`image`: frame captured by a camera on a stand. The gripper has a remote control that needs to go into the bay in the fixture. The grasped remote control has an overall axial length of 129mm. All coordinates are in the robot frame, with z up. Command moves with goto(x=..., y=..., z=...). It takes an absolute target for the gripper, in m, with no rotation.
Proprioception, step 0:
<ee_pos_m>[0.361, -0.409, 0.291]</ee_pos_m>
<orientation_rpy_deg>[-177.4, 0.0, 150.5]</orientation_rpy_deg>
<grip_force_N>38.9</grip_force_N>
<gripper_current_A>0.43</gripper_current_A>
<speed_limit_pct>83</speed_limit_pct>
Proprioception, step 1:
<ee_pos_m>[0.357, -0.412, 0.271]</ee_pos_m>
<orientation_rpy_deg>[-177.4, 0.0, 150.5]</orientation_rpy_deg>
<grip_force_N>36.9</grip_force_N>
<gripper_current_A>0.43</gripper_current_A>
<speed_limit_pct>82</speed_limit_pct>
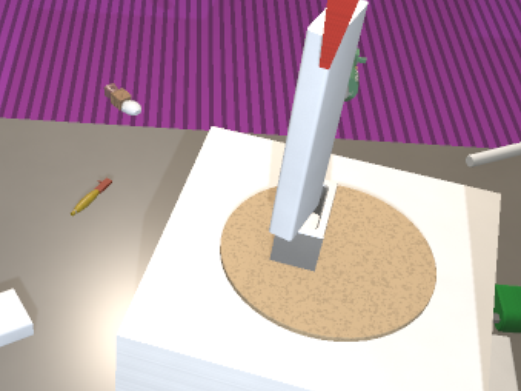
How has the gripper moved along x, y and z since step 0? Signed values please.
[-0.004, -0.003, -0.020]
